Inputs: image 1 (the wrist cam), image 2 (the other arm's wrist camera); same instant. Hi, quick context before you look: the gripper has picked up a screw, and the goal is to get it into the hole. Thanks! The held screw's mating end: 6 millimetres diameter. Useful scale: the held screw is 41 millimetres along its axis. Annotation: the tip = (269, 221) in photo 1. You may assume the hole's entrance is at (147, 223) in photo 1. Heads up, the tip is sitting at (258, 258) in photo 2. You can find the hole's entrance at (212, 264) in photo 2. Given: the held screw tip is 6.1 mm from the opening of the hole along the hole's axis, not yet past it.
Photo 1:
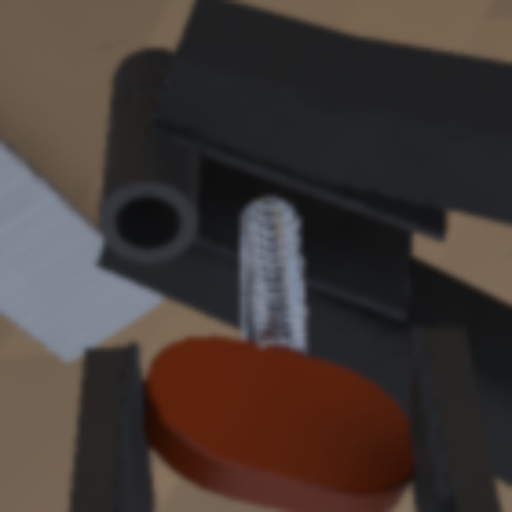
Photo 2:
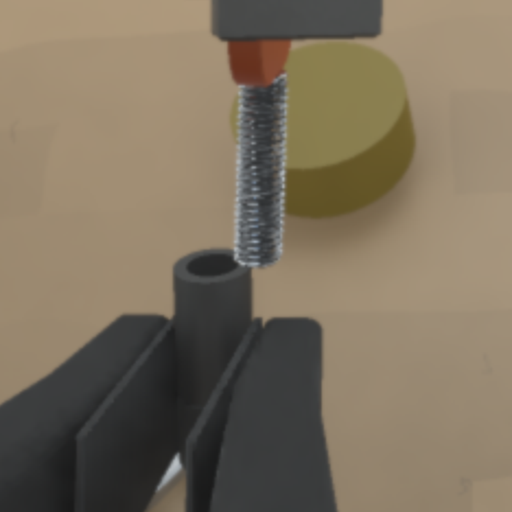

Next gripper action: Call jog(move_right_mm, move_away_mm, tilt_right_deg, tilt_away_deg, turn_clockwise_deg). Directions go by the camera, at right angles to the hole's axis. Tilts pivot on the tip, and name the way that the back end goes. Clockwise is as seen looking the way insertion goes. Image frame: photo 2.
jog(-5.9, 12.3, -2, 0, 0)
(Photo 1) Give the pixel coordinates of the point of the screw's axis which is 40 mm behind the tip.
(283, 484)
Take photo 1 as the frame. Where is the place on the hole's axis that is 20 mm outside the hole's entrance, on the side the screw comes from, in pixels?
(140, 343)
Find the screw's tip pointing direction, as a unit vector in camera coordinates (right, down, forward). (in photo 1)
[-0.06, -0.51, 0.86]
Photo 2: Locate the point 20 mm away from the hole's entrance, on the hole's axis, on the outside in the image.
(209, 125)
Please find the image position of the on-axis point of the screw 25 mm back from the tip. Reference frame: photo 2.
(264, 64)
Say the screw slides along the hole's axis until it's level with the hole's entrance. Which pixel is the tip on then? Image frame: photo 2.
(258, 303)
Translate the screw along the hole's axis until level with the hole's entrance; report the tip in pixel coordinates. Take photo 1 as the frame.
(267, 187)
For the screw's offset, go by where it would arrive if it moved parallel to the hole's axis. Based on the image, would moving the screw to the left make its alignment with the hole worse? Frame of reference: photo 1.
No
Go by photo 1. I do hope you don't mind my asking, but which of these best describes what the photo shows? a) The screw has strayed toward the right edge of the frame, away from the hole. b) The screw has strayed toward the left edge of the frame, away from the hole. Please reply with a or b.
a
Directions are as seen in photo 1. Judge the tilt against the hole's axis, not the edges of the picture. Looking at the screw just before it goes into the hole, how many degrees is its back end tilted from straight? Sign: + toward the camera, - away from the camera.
+2.4°
